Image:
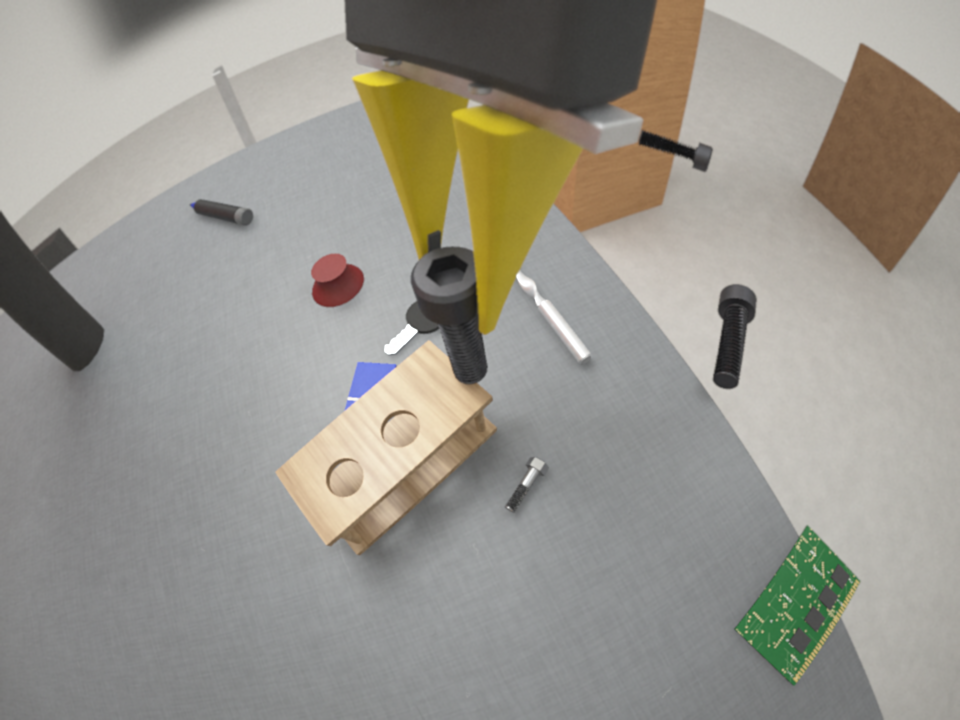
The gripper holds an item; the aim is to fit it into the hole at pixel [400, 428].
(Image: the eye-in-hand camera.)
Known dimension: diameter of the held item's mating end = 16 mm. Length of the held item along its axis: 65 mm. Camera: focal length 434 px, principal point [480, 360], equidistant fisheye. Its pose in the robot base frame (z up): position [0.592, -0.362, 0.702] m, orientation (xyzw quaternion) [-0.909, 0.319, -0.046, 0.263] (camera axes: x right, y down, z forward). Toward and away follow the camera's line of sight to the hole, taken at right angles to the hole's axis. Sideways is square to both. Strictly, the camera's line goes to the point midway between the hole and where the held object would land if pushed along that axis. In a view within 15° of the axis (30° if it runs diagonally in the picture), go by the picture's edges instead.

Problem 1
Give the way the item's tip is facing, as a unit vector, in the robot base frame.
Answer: [0.01, -0.01, -1.00]
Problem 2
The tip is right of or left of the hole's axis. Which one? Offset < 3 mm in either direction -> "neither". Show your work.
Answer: Tip at [470, 369], hole at [400, 428]
Gap along the axis ≈ 1.5 mm
Pushed straight in, it lands at [470, 371]
Its miss has a component of 87.3 px right
Scale that way ≈ 2.29 px/mm
Offset = 87.3 / 2.29 = 38.1 mm
So: right
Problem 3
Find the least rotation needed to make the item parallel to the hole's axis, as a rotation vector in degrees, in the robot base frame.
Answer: [0, 1, 0]
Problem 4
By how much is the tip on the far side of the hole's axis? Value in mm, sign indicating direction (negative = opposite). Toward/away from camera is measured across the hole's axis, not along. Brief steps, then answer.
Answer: Tip at [470, 369], hole at [400, 428]
Gap along the axis ≈ 1.5 mm
Pushed straight in, it lands at [470, 371]
Its miss has a component of 26.9 px away from the camera
Scale that way ≈ 2.03 px/mm
Offset = 26.9 / 2.03 = 13.3 mm
So: 13.3
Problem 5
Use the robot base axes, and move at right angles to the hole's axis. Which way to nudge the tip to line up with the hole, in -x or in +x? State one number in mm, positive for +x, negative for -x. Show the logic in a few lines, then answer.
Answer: Move right ≈ -38.2 mm, along [0.97, -0.26, 0.00]
Move away from the camera ≈ -13.2 mm, along [0.26, 0.97, 0.00]
x: -38.2 × 0.97 + -13.2 × 0.26 = -40.5 mm
So: -40.5
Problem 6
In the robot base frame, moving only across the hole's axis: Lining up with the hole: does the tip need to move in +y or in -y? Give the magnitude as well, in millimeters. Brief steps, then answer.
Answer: Move right ≈ -38.2 mm, along [0.97, -0.26, 0.00]
Move away from the camera ≈ -13.2 mm, along [0.26, 0.97, 0.00]
y: -38.2 × -0.26 + -13.2 × 0.97 = -2.9 mm
So: -y, 2.9 mm
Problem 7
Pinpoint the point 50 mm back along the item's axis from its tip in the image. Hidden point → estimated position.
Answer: [453, 299]
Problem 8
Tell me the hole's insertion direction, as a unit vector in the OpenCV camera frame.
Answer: [0.08, 0.51, 0.86]
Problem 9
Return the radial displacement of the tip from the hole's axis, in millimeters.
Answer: 40.4 mm
